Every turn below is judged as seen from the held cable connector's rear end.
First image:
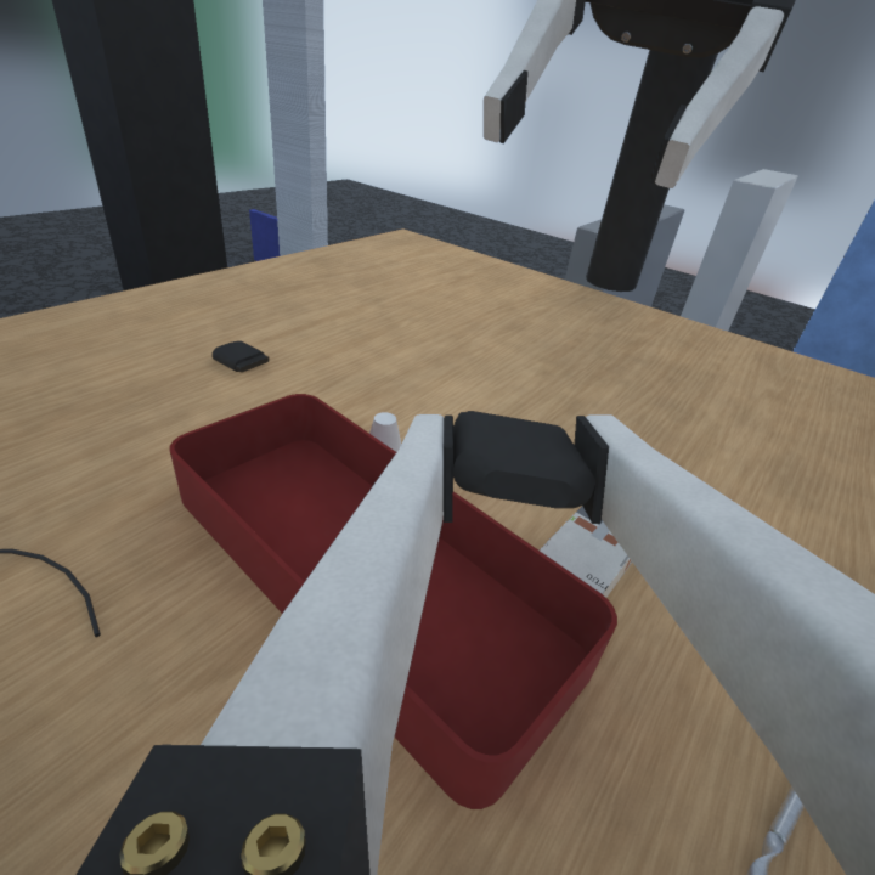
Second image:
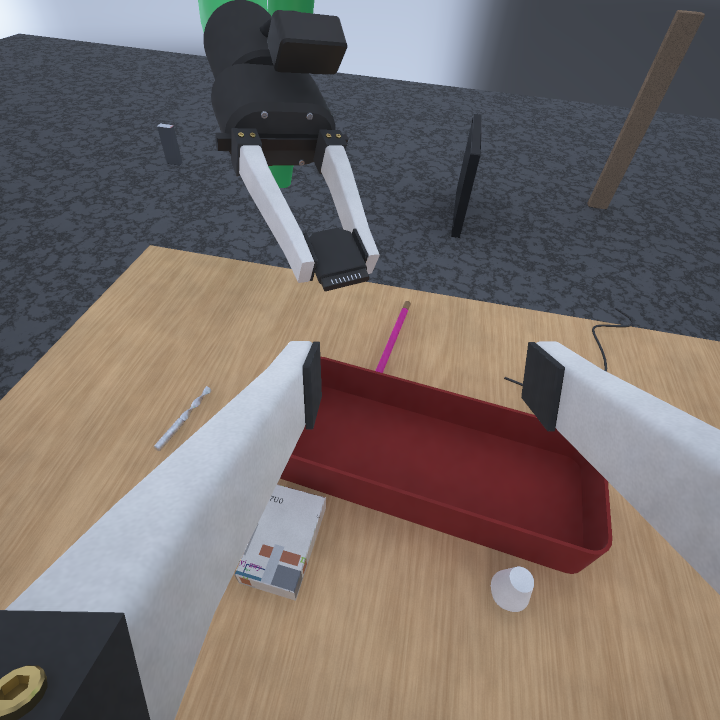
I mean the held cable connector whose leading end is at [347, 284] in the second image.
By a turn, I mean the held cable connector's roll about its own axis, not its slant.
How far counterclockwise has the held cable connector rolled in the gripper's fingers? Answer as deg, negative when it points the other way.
-10
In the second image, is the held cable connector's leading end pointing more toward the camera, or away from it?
Toward
